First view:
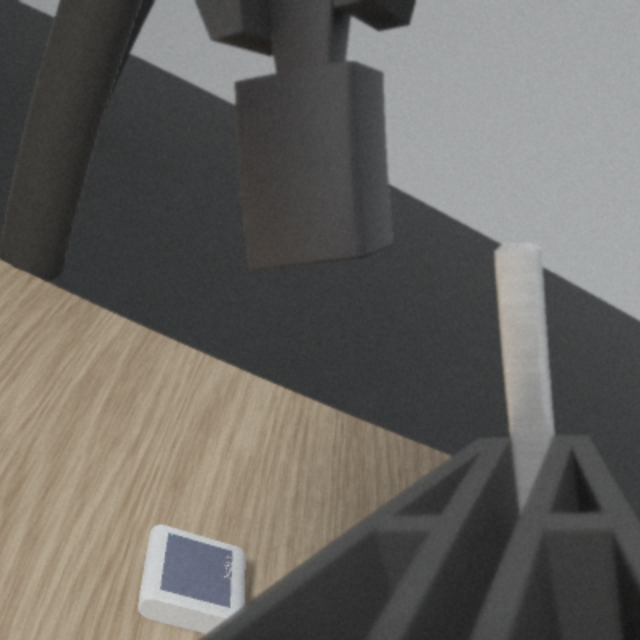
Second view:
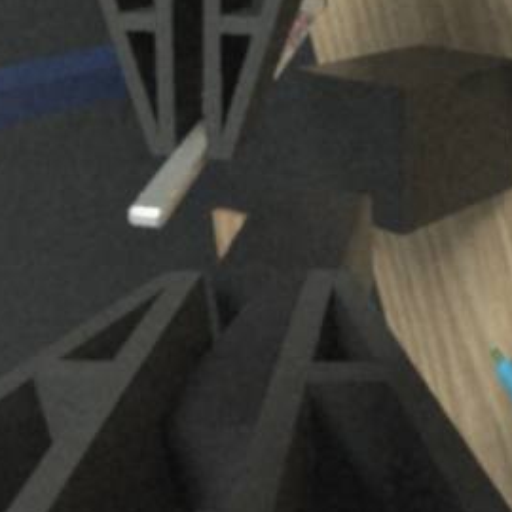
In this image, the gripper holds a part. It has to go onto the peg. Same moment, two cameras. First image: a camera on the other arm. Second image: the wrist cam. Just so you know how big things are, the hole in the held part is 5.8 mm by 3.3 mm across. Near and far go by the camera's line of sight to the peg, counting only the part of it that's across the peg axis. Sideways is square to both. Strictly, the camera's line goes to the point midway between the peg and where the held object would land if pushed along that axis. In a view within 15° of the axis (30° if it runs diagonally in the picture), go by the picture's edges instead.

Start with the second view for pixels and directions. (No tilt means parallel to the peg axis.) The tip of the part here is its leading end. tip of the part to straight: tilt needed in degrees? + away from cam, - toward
-2.0°

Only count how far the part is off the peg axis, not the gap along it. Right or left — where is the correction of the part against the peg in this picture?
Left

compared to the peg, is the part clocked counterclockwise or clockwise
counterclockwise

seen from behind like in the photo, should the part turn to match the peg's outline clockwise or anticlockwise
clockwise

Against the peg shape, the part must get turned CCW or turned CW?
CW

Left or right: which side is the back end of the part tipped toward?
Left
